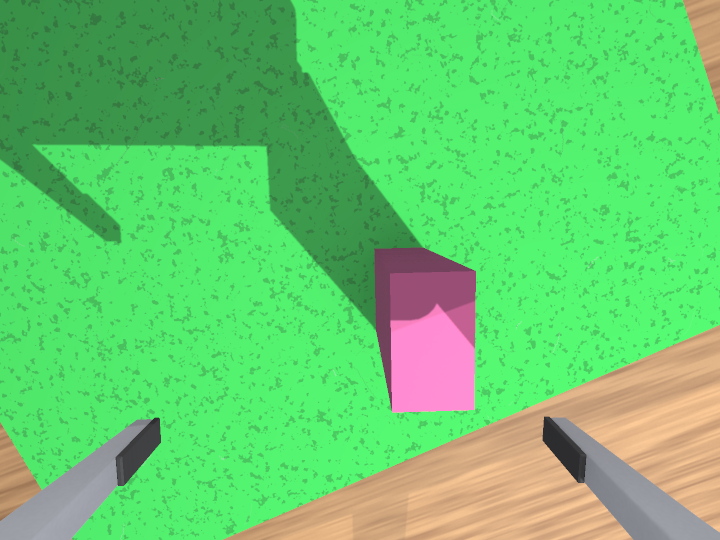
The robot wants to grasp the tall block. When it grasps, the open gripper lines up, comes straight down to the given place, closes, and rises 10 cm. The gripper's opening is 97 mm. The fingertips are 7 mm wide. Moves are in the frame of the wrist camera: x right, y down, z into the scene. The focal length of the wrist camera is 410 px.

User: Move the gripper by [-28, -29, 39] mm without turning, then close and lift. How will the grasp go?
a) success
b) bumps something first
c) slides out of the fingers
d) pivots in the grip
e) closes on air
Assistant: b
